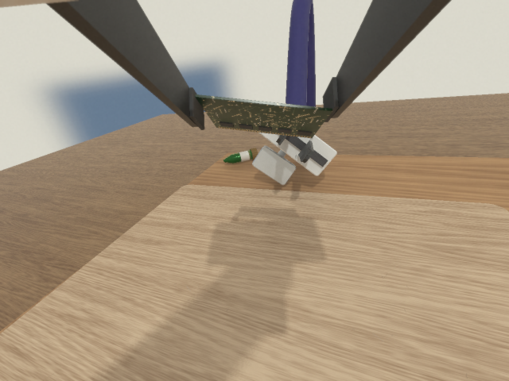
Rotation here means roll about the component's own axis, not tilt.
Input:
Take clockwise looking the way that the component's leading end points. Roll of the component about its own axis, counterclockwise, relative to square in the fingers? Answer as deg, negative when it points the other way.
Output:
-10
